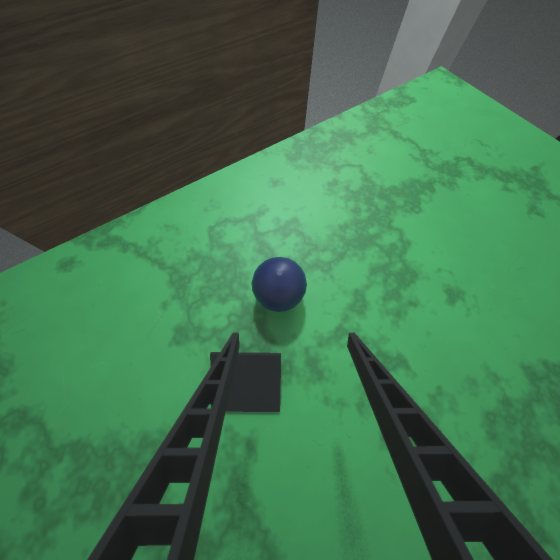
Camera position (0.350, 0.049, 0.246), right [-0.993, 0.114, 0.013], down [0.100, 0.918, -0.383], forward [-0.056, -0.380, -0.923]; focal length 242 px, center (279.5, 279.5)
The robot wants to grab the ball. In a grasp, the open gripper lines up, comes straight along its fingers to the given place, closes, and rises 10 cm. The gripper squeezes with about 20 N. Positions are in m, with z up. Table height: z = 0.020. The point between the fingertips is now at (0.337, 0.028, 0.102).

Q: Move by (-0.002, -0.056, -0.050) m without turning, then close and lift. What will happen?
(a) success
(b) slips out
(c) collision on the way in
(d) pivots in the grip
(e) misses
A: a

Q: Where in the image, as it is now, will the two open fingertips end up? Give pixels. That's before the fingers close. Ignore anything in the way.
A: (246, 282) and (320, 283)

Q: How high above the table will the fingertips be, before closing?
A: 0.032 m

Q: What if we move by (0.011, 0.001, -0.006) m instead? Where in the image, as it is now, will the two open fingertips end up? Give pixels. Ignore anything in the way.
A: (222, 344) and (327, 344)

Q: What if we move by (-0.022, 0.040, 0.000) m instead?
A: (284, 410) and (404, 410)
